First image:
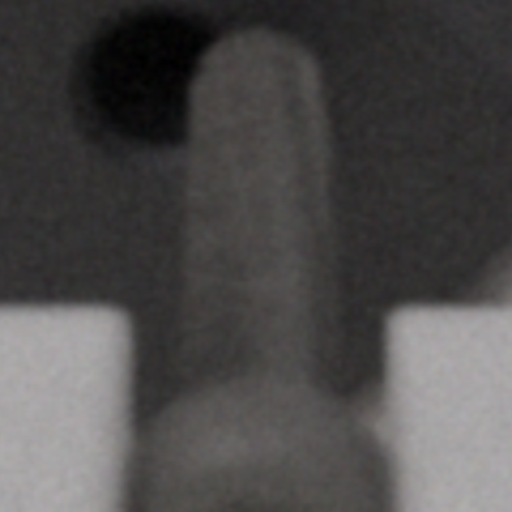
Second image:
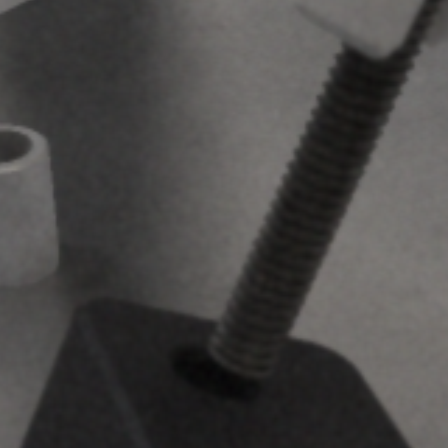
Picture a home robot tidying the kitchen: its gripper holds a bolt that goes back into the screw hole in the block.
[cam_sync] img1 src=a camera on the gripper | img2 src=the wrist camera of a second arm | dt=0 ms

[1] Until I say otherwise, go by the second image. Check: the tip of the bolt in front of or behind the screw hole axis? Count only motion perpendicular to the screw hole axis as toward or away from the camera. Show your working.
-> The second image: tip at (239, 360), screw hole at (214, 373)
The first image: tip at (258, 89), screw hole at (160, 88)
Let g be the gap along the axis, d the offset away from the second image's camera, and s the offset to the right in the second image
s ≈ 1.4 mm
In the second image it looks 1.8 mm out along the axis: 0.91 g + 0.41 d = 1.8
In the first image it looks 4.3 mm across the axis (right is positive): 0.91 d + 0.41 s = 4.3
Solving: g = 0.1 mm, d = 4.1 mm
Answer: behind
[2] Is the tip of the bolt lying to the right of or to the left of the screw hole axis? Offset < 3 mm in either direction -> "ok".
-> ok
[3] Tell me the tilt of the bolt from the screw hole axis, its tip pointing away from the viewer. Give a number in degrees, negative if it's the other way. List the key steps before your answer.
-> If it were straight, the bolt would be seen about 66° from end-on
It's seen about 66° from end-on
Its back end leans 66 - 66 = 0°
Answer: 0
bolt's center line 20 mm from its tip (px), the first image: (258, 295)
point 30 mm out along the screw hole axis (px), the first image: (133, 426)
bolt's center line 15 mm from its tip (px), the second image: (310, 202)
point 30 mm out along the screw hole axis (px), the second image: (365, 34)
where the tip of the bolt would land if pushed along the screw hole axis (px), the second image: (238, 361)
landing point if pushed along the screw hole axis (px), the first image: (258, 88)
